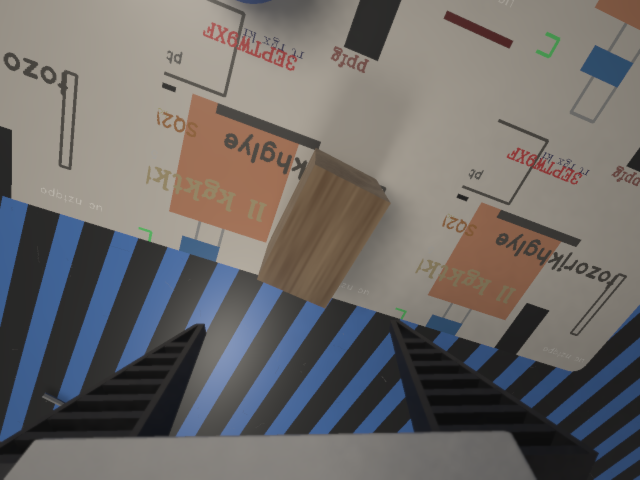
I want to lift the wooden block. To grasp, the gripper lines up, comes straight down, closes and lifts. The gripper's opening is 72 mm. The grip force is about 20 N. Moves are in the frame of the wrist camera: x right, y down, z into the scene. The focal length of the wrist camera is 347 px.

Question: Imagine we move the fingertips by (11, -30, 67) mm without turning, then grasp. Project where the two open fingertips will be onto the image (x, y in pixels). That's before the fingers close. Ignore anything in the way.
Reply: (261, 248) and (384, 246)

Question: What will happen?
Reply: The fingers miss it, and close on air.
